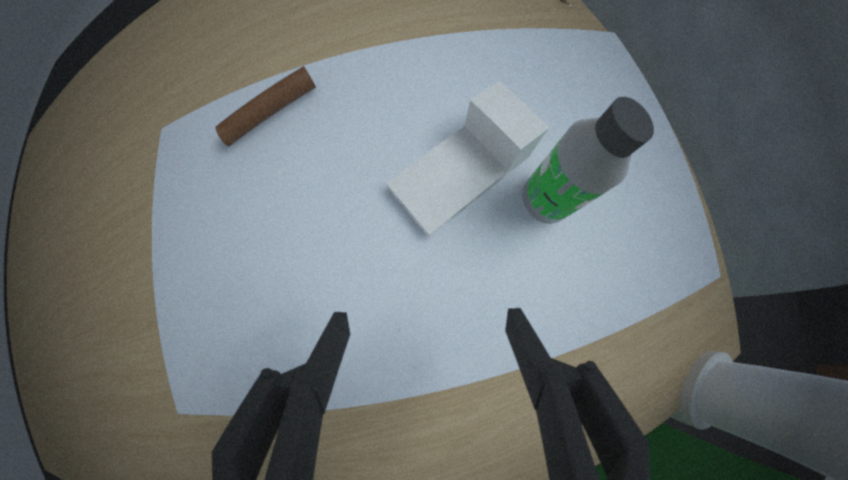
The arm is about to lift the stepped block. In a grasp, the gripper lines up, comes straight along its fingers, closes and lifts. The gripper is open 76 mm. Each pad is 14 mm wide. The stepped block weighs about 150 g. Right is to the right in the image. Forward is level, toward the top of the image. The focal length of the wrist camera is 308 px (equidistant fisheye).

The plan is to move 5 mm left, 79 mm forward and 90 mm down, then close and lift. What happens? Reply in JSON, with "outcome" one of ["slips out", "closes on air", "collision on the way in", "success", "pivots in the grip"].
{"outcome": "slips out"}

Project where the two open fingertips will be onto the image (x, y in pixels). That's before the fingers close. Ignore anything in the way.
(374, 214) and (468, 212)

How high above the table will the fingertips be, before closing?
11 mm

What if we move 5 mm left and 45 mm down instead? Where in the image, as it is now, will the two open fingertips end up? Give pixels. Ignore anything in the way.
(358, 317) and (479, 315)

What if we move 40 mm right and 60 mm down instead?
(430, 317) and (538, 311)

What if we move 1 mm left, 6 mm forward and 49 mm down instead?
(366, 307) and (485, 305)

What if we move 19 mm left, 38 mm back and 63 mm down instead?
(345, 368) and (455, 368)
